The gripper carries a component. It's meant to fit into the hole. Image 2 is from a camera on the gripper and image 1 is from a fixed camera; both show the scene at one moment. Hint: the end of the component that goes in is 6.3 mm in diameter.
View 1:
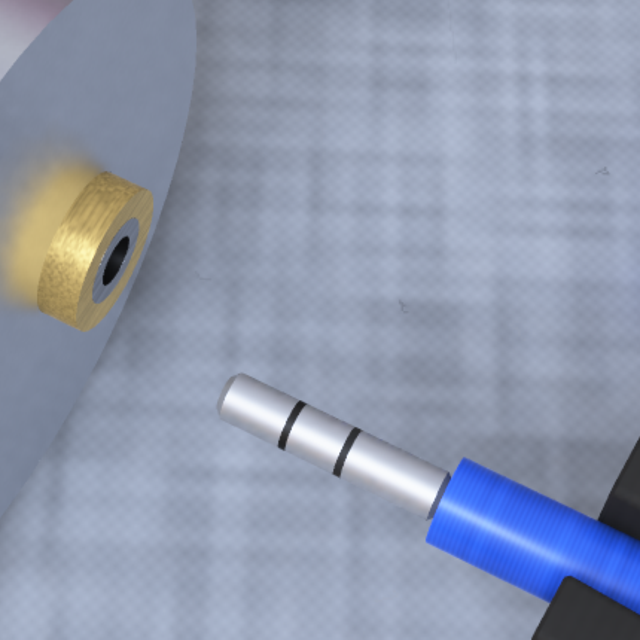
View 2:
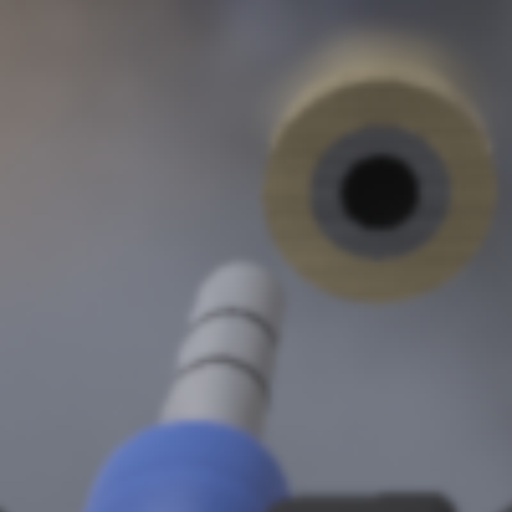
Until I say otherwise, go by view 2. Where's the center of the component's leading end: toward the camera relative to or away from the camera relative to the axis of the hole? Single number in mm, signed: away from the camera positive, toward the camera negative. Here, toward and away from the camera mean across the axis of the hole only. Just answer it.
2.0
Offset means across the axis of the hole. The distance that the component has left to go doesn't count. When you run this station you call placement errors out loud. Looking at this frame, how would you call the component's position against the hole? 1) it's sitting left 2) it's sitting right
1
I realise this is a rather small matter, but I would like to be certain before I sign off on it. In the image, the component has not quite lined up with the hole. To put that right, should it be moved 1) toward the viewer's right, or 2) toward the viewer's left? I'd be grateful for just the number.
1
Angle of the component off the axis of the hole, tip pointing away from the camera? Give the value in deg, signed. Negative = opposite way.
0
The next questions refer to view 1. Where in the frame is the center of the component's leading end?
[224, 392]
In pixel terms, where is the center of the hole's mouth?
[115, 260]
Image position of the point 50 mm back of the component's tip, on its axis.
[599, 574]
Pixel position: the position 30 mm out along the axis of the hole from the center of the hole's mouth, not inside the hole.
[324, 359]
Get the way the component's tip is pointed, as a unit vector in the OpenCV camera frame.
[-0.89, -0.39, 0.24]
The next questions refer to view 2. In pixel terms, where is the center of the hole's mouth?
[380, 192]
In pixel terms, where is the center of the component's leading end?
[242, 300]
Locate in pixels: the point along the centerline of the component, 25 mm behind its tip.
[202, 469]
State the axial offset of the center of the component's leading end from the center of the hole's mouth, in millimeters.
21.0 mm
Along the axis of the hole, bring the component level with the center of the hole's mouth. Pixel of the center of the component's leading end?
[266, 201]
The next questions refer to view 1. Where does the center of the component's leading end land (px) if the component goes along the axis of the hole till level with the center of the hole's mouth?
[78, 321]
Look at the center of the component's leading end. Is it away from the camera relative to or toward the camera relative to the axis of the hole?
Toward
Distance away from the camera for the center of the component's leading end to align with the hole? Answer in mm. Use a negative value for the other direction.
3.4
